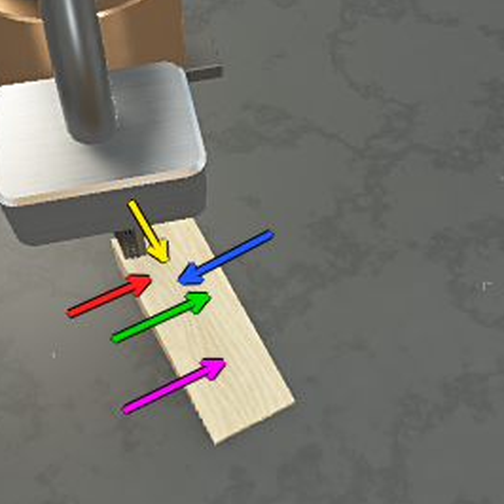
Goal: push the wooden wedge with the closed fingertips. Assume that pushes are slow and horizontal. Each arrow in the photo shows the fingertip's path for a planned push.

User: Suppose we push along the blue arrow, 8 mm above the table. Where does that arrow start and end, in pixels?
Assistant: From [269, 234] to [182, 280]

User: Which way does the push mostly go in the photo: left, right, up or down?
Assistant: left

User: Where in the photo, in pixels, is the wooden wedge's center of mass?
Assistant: [187, 300]

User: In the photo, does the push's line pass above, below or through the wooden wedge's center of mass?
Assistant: Above it

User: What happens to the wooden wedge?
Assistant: It slides, and turns counterclockwise by about 15° (seen from above).
